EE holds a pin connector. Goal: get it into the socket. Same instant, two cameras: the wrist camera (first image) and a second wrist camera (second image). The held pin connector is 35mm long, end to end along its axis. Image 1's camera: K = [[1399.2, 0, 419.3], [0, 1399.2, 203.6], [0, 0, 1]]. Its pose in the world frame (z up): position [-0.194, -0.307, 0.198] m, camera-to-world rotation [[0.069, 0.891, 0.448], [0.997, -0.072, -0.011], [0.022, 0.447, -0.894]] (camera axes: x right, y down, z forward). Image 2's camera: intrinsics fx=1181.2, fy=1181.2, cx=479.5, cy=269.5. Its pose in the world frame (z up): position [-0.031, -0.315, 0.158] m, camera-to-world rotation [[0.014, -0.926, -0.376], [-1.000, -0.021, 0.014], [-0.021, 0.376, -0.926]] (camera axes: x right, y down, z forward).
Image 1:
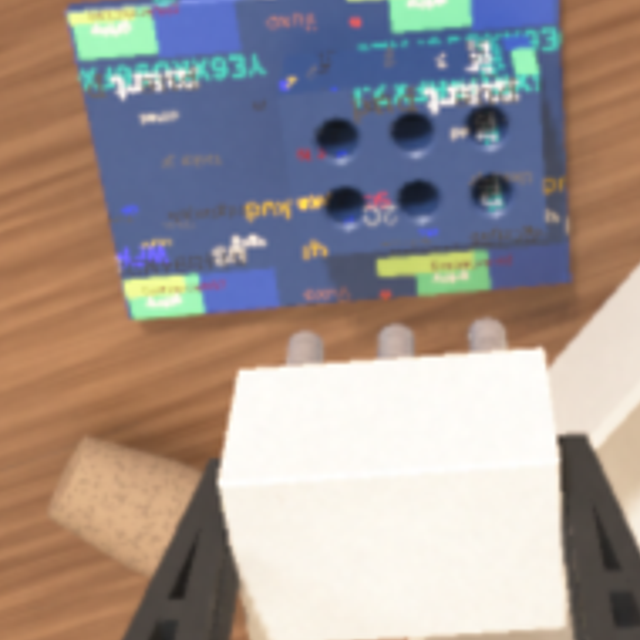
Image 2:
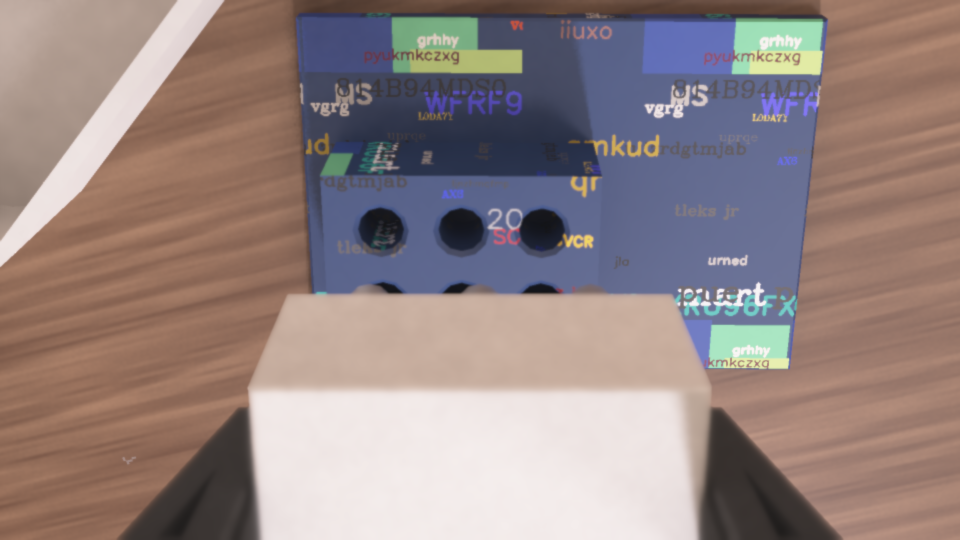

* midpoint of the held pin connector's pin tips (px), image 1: (400, 376)
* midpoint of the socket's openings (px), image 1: (415, 168)
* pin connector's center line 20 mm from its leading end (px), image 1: (399, 473)
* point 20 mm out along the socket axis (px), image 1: (418, 225)
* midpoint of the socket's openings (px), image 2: (461, 268)
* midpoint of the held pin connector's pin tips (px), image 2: (480, 355)
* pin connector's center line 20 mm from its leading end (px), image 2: (480, 440)
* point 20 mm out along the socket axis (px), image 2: (456, 324)
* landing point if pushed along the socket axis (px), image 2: (486, 214)
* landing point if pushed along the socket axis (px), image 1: (397, 217)
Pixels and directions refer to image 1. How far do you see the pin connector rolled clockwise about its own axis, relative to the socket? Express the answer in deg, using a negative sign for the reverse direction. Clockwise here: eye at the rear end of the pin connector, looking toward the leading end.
0
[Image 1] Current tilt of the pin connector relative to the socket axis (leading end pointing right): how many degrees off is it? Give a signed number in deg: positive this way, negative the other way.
1
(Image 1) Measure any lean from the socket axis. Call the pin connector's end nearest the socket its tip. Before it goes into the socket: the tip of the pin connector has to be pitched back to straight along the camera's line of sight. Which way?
Away from the lens
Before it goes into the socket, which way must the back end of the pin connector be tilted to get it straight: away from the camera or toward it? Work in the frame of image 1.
The back end must be tilted 2° toward the camera.
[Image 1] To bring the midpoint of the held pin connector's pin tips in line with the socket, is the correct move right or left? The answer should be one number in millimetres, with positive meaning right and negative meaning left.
3.2
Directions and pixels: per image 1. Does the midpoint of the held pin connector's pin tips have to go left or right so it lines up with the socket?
right
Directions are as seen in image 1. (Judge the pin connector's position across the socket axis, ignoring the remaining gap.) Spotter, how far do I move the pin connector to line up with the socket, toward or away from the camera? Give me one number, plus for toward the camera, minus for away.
+8.9 mm
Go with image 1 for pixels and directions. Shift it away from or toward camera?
Toward
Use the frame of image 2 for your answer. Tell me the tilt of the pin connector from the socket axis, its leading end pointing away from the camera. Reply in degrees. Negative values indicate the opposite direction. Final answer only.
2
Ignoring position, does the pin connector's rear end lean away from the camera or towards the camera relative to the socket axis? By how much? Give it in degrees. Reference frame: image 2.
2° towards
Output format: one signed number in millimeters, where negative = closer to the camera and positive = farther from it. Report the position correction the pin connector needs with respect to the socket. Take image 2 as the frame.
8.9
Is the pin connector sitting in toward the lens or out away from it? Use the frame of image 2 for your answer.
in
